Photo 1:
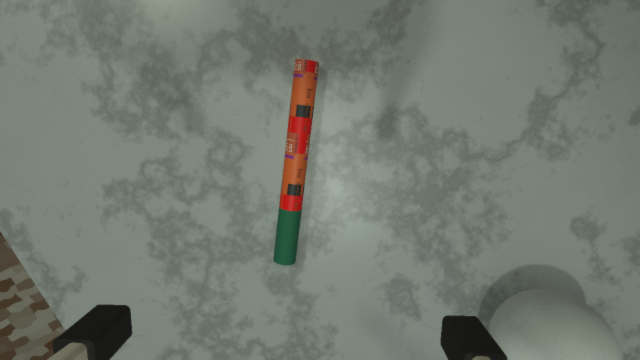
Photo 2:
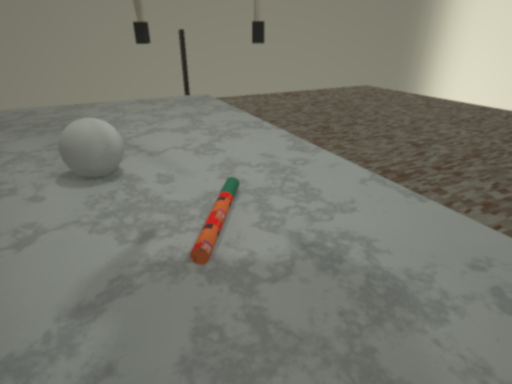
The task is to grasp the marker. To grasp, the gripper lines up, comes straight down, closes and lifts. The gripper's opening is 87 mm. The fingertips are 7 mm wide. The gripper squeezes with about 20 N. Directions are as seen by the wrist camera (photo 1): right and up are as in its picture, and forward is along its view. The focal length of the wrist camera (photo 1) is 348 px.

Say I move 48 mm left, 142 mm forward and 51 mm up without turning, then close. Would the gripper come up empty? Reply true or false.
true
